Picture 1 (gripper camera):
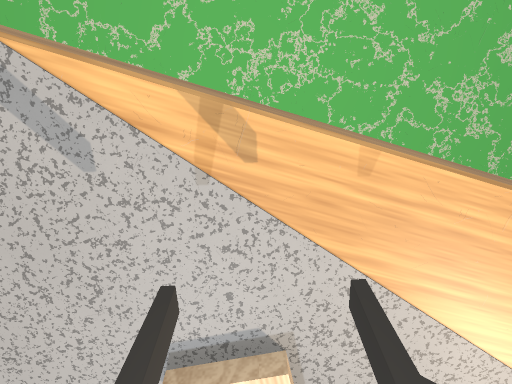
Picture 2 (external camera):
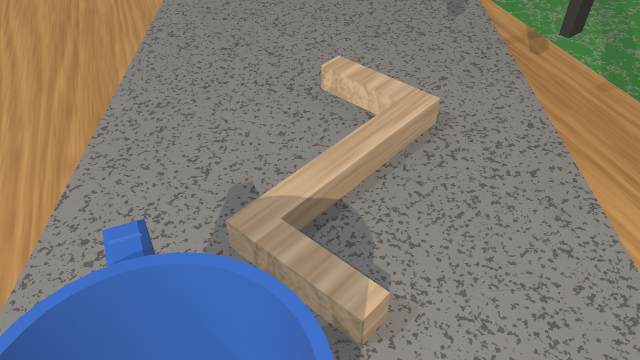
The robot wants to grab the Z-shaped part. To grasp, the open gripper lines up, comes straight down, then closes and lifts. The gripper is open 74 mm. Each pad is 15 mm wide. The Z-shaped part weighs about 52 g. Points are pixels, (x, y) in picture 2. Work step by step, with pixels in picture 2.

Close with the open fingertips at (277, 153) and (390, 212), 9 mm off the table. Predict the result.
Way in: clear.
The fingers overlap it by 9 mm from their tips.
Width at the pads: 18 mm
Once gripped, the pads press on it head-on.
Weight: about 52 g
Center of mass: (346, 164), 16 mm horizontally from the middle of where it's gripped
The pads can hold that.
Answer: It's held firmly, and lifts cleanly.
